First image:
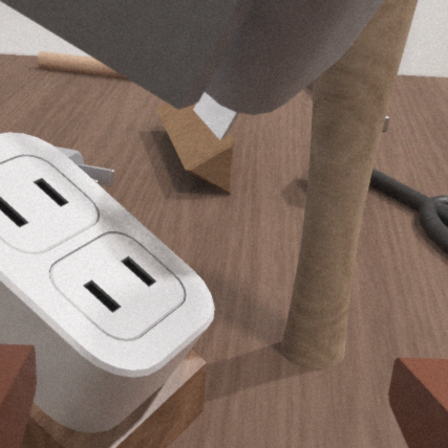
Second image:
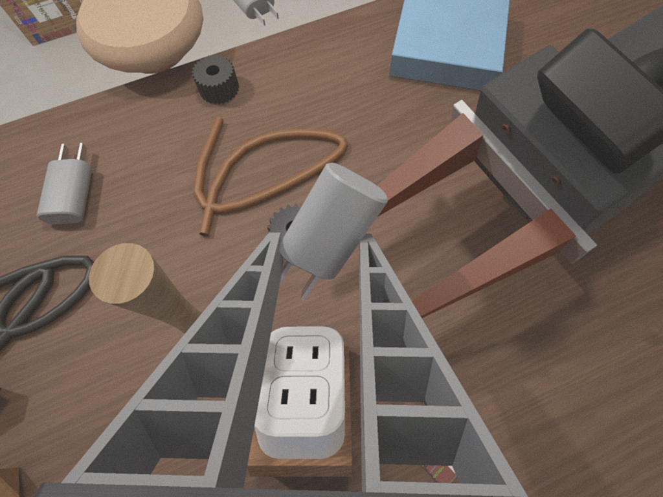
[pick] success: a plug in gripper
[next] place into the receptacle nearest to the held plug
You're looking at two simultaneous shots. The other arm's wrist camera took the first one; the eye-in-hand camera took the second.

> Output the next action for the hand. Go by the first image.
Tilt the plug's tail end 31° away from the viewer, pivoting on its tip. Shift the plug 0.9 mm to the left and 3.0 mm toward the viewer. Then guide it straight in.
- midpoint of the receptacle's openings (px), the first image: (120, 283)
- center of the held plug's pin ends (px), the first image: (237, 101)
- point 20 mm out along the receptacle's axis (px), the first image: (165, 208)
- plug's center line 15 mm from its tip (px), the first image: (268, 46)
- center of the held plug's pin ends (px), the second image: (289, 289)
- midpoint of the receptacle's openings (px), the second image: (302, 352)
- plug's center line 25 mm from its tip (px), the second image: (317, 246)
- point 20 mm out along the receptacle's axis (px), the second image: (299, 325)
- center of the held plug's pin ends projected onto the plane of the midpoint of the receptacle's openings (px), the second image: (296, 352)
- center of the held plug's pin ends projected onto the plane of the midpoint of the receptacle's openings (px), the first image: (130, 277)

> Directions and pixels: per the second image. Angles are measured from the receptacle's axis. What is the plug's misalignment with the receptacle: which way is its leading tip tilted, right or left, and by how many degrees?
Left, 31 degrees

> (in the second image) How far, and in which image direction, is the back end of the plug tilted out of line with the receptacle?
31° to the right
